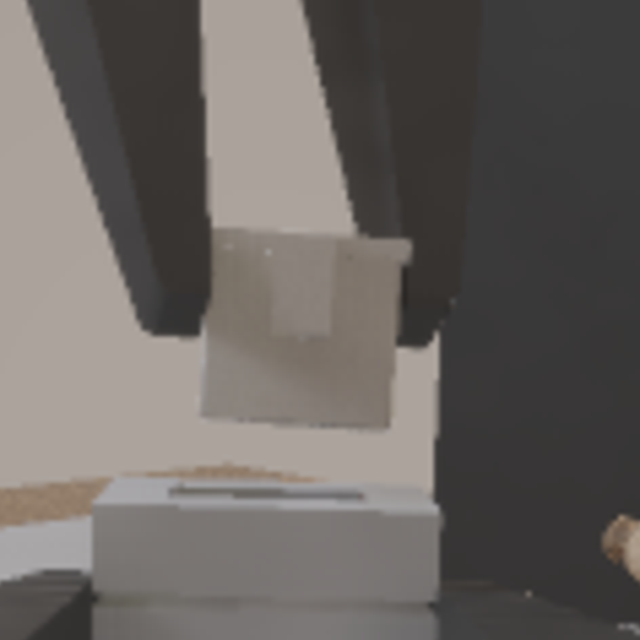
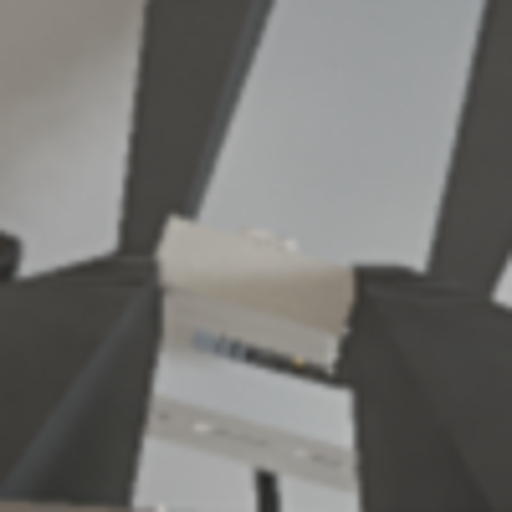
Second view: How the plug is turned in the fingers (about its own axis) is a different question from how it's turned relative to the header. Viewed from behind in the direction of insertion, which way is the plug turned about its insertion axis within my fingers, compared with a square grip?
Clockwise

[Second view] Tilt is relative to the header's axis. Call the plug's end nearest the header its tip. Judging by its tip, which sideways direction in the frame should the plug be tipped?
Left

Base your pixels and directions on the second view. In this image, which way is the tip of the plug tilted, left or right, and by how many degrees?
Right, 3.2 degrees

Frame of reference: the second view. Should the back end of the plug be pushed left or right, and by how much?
Right, 3.2°

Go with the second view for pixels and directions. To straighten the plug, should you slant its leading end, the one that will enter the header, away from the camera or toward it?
toward

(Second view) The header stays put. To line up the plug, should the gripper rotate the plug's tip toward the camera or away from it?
Rotate the tip 5.8° toward the camera.

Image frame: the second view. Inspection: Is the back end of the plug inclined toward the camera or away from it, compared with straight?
The back end is inclined 5.8° toward the camera.

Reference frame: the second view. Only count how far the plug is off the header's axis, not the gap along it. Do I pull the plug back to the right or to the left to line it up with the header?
right

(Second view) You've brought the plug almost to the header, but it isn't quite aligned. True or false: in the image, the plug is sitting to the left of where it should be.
True
